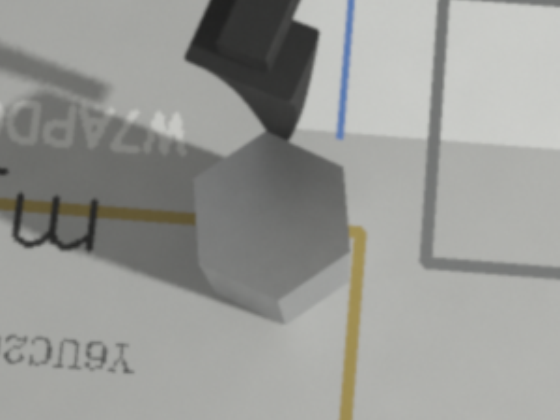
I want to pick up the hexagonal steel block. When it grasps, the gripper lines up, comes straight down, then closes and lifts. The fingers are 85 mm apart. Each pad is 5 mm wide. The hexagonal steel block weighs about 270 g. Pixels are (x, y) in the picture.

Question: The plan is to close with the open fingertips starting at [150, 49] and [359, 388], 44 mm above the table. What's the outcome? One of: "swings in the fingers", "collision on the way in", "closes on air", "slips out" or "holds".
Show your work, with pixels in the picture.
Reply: Way in: clear.
Between the pads: nothing. They close 6 mm short of it.
Answer: closes on air
